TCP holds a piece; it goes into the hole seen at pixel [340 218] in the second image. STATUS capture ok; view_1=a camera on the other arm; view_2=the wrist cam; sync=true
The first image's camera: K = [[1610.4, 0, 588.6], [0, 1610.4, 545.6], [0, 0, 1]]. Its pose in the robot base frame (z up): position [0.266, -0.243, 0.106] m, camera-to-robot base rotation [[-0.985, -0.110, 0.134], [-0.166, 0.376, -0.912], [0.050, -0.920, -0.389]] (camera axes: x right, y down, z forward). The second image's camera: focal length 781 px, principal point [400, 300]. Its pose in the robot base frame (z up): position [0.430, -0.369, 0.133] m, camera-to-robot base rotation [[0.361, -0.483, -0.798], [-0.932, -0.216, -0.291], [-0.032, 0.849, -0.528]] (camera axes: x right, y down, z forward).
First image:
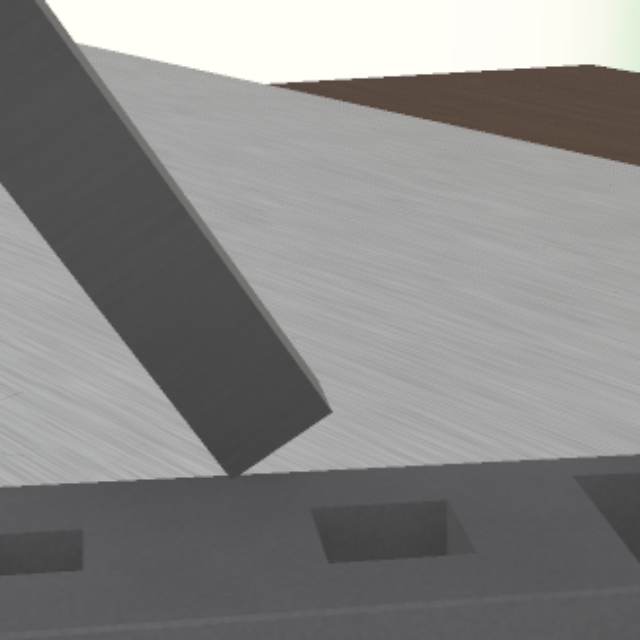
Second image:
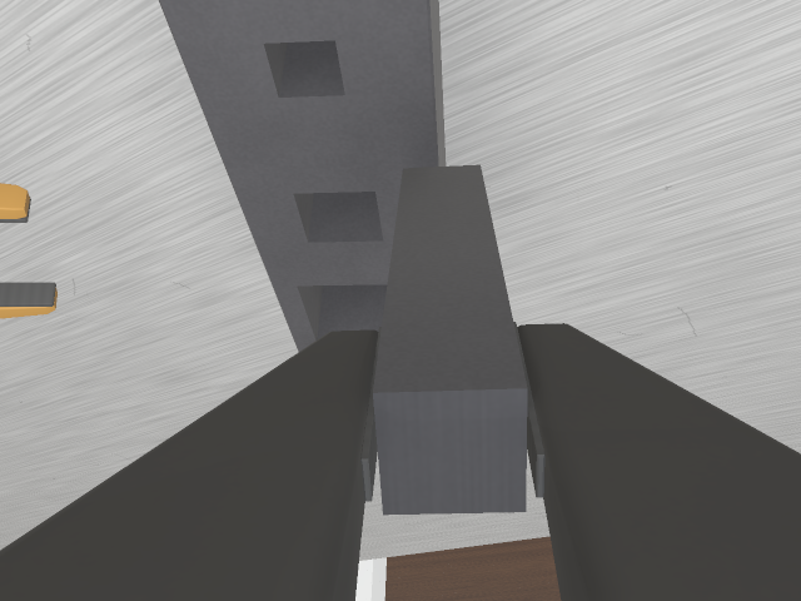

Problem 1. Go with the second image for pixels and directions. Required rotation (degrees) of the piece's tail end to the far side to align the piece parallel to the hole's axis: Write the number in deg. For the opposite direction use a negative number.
+33

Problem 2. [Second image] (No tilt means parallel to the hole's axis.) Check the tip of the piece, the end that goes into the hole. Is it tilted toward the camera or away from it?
Away from it

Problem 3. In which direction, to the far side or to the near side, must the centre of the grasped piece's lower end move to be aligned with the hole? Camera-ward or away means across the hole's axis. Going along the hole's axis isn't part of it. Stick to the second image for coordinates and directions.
far side

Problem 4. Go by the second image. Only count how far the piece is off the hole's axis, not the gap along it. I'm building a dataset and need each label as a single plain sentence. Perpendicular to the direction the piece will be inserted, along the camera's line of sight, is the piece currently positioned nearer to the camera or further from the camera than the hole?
It is positioned nearer to the camera.

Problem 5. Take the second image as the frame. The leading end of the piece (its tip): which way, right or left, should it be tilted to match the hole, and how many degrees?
Left, 2°

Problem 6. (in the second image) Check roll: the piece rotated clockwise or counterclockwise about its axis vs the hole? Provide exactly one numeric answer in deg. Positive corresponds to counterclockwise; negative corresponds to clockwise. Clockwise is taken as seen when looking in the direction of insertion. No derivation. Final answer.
0
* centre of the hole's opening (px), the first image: [391, 530]
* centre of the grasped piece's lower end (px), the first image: [276, 428]
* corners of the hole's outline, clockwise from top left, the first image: [309, 508], [447, 500], [477, 553], [328, 563]
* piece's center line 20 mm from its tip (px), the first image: [171, 288]
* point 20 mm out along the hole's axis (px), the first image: [391, 352]
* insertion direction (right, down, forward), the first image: [-0.05, 0.92, 0.39]
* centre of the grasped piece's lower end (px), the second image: [442, 203]
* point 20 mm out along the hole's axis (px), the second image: [332, 304]
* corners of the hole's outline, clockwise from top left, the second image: [293, 193], [375, 191], [383, 240], [308, 242]
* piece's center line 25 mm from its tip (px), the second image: [444, 254]
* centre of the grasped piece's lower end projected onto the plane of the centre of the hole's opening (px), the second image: [443, 182]
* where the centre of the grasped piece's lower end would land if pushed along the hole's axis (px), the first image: [277, 469]

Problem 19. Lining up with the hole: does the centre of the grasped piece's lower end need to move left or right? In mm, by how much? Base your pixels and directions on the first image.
12.6 mm right

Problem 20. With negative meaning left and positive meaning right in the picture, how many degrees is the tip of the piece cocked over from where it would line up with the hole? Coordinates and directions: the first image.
33°

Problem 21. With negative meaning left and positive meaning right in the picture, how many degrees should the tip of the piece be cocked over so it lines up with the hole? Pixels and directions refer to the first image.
-33°

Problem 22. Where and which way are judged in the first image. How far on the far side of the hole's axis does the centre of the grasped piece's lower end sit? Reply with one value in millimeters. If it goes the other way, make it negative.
+19.1

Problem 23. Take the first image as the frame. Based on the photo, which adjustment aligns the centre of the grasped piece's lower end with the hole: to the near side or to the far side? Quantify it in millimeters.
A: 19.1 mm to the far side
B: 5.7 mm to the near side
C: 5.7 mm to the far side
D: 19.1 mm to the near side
D
